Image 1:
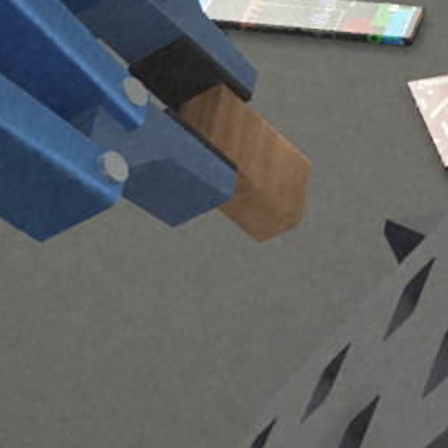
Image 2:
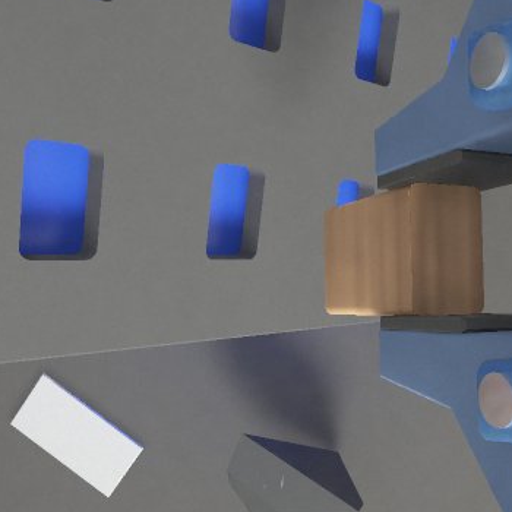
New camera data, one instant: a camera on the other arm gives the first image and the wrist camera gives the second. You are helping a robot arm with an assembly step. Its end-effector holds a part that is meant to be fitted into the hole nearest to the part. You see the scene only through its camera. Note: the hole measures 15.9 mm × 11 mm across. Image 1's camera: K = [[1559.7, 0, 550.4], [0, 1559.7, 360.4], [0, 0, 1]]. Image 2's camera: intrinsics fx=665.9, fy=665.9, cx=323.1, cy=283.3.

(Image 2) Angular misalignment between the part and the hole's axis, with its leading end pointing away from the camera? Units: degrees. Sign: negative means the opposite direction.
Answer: 23
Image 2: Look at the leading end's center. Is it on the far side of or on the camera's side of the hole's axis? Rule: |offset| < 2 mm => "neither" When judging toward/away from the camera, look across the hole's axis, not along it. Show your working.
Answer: Image 2: leading end at (355, 261), hole at (236, 213)
Image 1: leading end at (284, 202), hole at (409, 298)
Let g be the gap along the axis, d the offset away from image 2's camera, and s the offset downward in image 2
s ≈ 3.2 mm
In image 2 it looks 17.9 mm out along the axis: 0.64 g + 0.77 d - 0.02 s = 17.9
In image 1 it looks 27.0 mm out along the axis: 0.98 g + 0.16 d + 0.13 s = 27.0
Solving: g = 27.0 mm, d = 0.9 mm
Answer: neither
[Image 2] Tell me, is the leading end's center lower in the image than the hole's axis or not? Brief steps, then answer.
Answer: Leading end at (355, 261), hole at (236, 213)
Gap along the axis ≈ 26.9 mm
Pushed straight in, it lands at (236, 233)
Its miss has a component of 19.0 px down in the image
Scale that way ≈ 5.92 px/mm
Offset = 19.0 / 5.92 = 3.2 mm
Answer: Yes
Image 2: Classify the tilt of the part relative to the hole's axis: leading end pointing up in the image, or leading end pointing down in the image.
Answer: Down
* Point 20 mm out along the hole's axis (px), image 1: (313, 235)
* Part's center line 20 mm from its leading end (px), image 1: (202, 132)
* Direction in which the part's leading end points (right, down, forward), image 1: [0.55, 0.51, 0.66]
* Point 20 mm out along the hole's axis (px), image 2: (321, 231)
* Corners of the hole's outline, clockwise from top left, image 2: (215, 162), (266, 169), (255, 259), (204, 259)
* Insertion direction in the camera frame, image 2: [-0.72, -0.20, 0.67]
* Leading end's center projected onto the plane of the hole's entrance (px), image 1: (412, 288)
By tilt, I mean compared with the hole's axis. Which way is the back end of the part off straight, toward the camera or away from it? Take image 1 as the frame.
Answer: Toward the camera, by 25°.
